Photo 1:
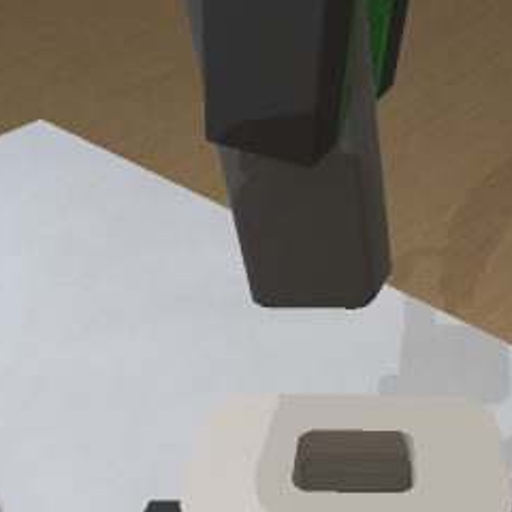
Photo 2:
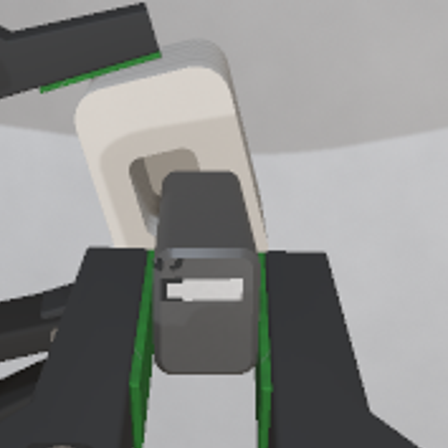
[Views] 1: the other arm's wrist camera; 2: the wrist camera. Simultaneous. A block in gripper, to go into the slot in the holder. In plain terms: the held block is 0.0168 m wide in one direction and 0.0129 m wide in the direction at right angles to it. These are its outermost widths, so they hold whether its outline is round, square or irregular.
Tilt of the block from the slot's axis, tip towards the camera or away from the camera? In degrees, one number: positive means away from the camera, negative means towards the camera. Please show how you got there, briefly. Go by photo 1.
If it were straight, the block would be seen about 63° from end-on
It's seen about 67° from end-on
Its rear end leans 67 - 63 = 4° away from the camera, so its tip points towards the camera
Answer: -4

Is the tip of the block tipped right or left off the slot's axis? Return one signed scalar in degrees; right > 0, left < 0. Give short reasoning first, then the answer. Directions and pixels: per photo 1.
Tip at (324, 289)
10 mm back along its center line: (311, 215)
If it were straight, that would be at (321, 216)
The difference has a component of 9.3 px left
At about 8.07 px/mm, that's 9.3 / 8.07 = 1.2 mm
Its rear end leans asin(1.2 / 10) = 7° that way, so its tip points right
Answer: +7

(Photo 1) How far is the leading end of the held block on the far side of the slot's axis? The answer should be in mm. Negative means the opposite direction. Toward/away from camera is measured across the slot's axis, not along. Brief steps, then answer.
Photo 1: tip at (324, 289), slot at (354, 459)
Photo 2: tip at (201, 218), slot at (170, 193)
Let g be the gap along the axis, d the offset away from photo 1's camera, and s the offset to the right in photo 1
s ≈ -3.6 mm
In photo 1 it looks 22.6 mm out along the axis: 0.75 g + 0.66 d + 0.02 s = 22.6
In photo 2 it looks 5.4 mm across the axis (right is positive): 0.91 d + 0.41 s = 5.4
Solving: g = 23.6 mm, d = 7.6 mm
Answer: +7.6

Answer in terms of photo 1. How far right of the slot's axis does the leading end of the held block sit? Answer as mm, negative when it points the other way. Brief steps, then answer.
Tip at (324, 289), slot at (354, 459)
Gap along the axis ≈ 23.5 mm
Pushed straight in, it lands at (329, 427)
Its miss has a component of 24.0 px left
Scale that way ≈ 6.67 px/mm
Offset = 24.0 / 6.67 = 3.6 mm
Answer: -3.6

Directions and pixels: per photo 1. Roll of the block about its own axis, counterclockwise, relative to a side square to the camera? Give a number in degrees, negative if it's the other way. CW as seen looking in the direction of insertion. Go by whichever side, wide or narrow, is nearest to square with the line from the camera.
-22

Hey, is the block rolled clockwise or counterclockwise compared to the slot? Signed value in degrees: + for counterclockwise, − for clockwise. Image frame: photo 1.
-14

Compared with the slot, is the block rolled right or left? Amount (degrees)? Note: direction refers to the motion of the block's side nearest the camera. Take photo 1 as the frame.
Left, 14°
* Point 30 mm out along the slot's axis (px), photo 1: (352, 269)
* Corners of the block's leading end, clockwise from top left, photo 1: (287, 272), (388, 272), (366, 309), (256, 307)
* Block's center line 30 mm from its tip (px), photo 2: (205, 288)
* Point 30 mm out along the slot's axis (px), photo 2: (162, 267)
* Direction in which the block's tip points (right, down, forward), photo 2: [-0.02, -0.26, 0.96]
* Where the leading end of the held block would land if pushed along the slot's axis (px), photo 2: (202, 166)

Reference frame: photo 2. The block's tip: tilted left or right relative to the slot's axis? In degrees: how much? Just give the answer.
Left, 1°

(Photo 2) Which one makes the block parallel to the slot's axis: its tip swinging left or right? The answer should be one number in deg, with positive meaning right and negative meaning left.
+1
